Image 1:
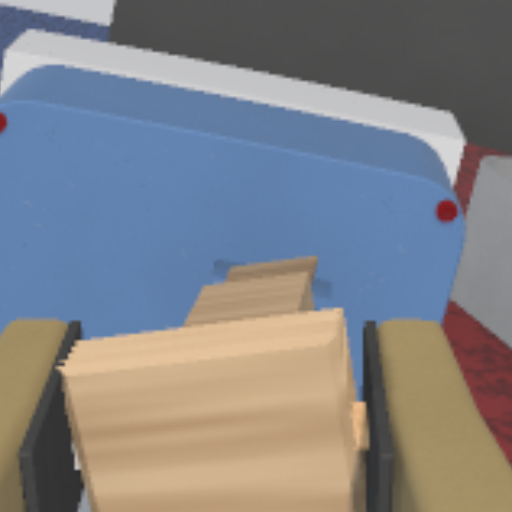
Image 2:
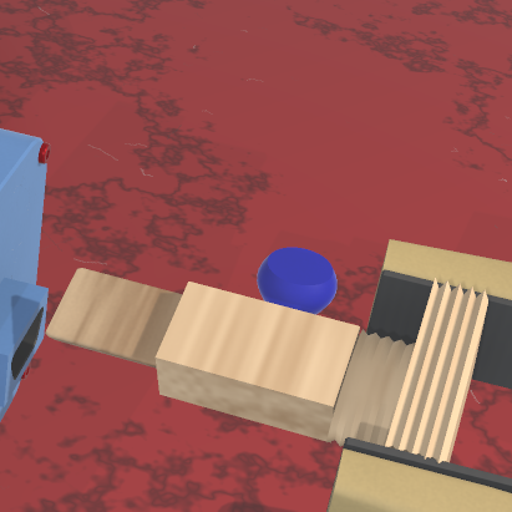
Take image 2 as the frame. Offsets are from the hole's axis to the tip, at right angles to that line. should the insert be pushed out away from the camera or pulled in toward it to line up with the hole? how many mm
pushed out away from the camera, 7.6 mm
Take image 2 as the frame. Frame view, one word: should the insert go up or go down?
down
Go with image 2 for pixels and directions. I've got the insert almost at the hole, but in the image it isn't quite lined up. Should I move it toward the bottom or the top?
bottom
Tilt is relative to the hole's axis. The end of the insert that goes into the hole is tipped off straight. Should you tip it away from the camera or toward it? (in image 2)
toward
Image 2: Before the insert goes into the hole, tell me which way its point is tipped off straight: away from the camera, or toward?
Away
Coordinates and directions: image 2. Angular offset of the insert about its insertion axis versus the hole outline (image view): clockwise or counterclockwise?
counterclockwise
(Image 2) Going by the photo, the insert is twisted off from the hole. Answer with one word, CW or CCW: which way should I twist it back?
CW
